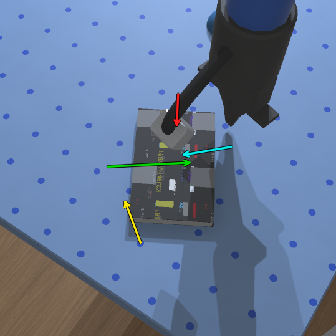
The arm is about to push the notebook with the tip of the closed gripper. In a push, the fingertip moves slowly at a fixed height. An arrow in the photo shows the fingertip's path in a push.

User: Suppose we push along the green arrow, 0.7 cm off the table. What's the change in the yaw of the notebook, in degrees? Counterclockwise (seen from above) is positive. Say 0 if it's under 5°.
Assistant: 0

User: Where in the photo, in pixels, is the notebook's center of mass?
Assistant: [173, 164]
